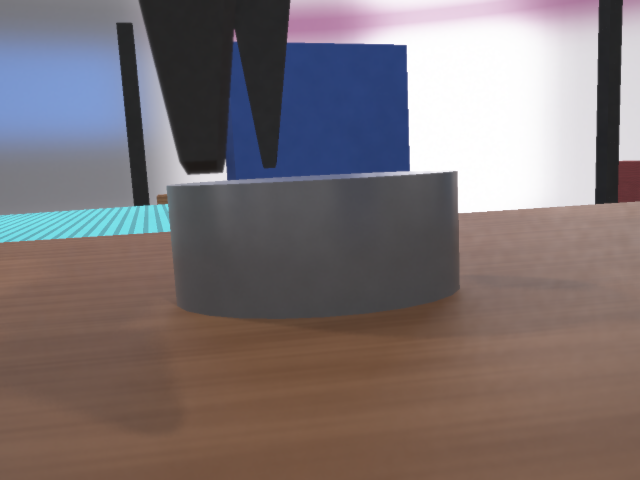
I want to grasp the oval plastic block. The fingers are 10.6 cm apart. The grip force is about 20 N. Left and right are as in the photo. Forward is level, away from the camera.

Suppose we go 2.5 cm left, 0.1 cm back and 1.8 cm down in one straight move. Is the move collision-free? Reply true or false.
false
